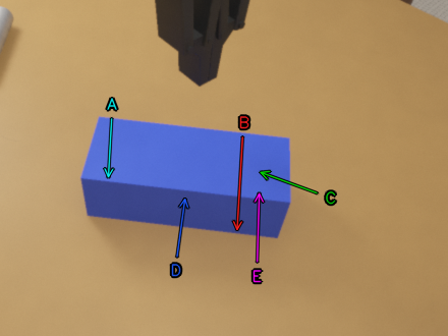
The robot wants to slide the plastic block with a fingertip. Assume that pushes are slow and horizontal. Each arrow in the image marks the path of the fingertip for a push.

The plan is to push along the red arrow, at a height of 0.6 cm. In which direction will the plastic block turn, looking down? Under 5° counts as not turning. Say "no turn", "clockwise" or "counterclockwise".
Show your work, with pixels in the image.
The push goes from (242, 136) to (237, 229).
In the image, it goes mostly down.
The center of mass is at (187, 177). Projected to the push's height, it's at (186, 190).
The push's line passes right of the center of mass.
Pushing down, right of the center of mass, turns it clockwise.
Answer: clockwise
